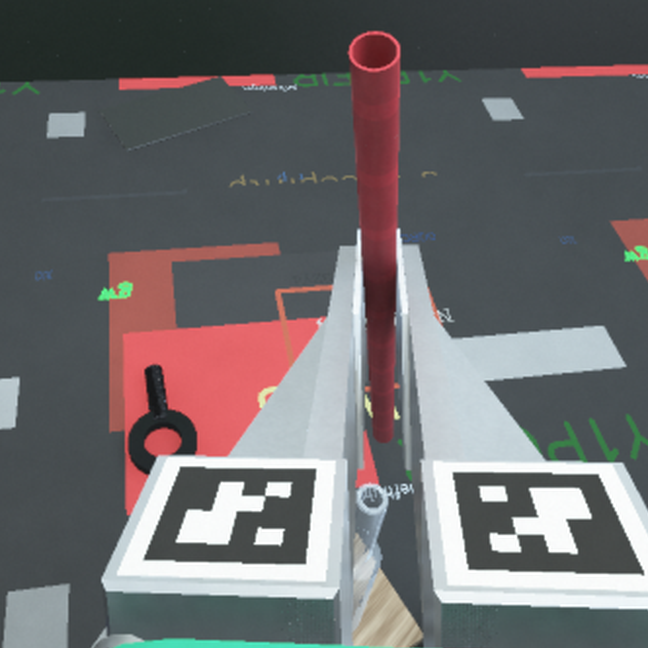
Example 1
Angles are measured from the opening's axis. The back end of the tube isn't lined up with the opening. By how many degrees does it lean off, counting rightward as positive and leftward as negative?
-4°
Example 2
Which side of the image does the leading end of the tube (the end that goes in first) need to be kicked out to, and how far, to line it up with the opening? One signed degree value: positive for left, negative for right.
4°
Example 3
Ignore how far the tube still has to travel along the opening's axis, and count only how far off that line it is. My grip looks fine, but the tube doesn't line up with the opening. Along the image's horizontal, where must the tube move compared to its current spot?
To the right of it.
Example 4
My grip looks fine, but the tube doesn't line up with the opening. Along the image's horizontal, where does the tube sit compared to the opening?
To the left of it.
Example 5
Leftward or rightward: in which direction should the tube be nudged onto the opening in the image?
Rightward
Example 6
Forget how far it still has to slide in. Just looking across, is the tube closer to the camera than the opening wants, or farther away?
farther away
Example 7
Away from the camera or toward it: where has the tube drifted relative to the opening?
Away from it
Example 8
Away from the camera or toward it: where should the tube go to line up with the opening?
Toward it
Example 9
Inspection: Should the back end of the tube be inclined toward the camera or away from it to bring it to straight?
The back end should be inclined 19° away from the camera.
